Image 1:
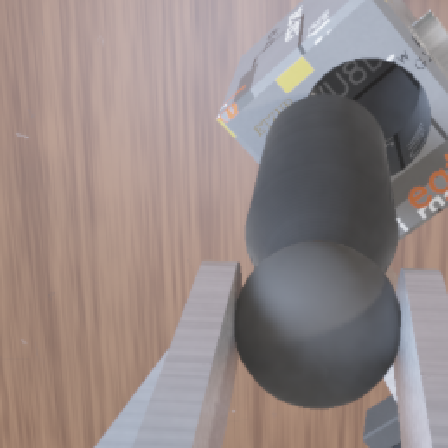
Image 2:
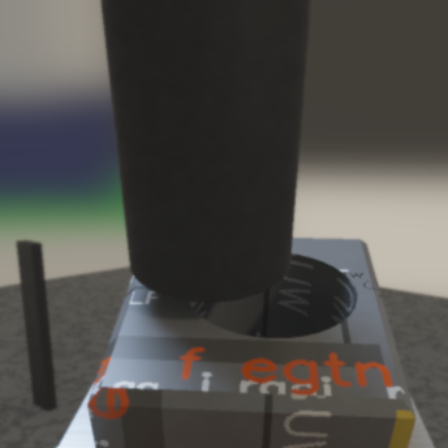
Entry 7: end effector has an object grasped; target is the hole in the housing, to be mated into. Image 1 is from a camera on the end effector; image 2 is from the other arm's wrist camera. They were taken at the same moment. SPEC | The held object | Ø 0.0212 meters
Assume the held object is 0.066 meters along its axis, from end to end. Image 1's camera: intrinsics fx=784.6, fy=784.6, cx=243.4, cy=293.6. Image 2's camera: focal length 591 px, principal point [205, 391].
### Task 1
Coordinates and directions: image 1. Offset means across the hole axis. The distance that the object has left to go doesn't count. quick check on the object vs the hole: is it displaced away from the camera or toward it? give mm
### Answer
away from the camera, 4 mm
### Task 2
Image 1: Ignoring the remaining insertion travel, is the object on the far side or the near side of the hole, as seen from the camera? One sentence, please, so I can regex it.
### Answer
It is on the far side.
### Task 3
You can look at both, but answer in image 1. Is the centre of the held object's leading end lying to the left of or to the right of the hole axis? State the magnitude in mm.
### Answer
Left, 7 mm
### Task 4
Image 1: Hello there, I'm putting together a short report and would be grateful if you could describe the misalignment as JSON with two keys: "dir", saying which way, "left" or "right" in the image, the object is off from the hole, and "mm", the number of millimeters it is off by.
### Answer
{"dir": "left", "mm": 7}
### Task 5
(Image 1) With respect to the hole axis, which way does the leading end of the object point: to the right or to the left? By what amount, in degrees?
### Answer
Right, 1 degree
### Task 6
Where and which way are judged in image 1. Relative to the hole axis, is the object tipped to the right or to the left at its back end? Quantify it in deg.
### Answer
Left, 1 degree
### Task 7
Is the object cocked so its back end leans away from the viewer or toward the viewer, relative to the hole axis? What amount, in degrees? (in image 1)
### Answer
0 degrees
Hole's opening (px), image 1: [365, 122]
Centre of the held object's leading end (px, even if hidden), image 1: [324, 152]
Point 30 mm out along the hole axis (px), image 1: [374, 189]
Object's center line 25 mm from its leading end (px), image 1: [321, 211]
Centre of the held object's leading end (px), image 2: [210, 263]
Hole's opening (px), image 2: [271, 290]
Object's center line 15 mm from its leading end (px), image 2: [208, 145]
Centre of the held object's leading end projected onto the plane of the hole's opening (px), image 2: [210, 283]
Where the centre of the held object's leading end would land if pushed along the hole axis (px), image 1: [324, 146]
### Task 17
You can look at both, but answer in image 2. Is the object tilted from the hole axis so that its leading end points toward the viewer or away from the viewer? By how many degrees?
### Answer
Toward, 1 degree
